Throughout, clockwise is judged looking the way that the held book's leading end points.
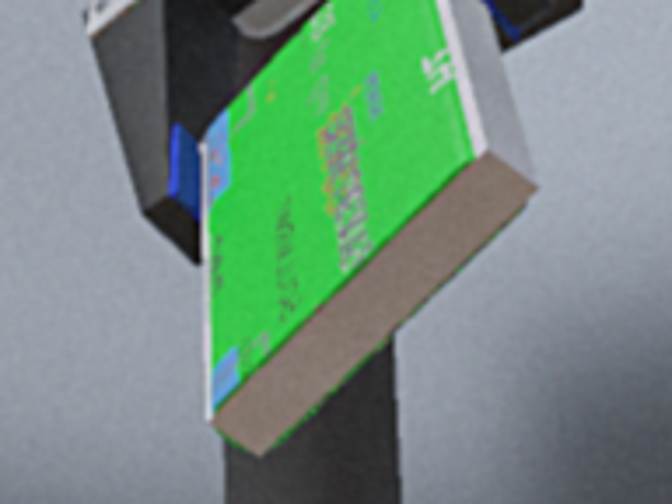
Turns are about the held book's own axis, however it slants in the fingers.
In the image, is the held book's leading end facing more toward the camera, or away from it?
Toward
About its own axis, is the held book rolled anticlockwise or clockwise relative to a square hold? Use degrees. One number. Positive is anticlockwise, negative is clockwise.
-9
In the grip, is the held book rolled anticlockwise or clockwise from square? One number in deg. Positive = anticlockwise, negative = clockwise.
-9
